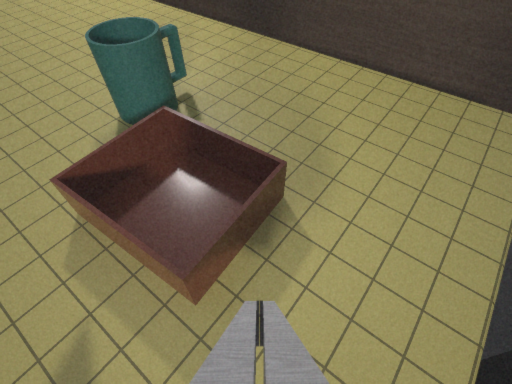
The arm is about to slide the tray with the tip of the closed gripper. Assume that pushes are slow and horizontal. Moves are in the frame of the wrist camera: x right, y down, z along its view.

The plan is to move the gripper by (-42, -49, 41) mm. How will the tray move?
It slides along with almost no turn.
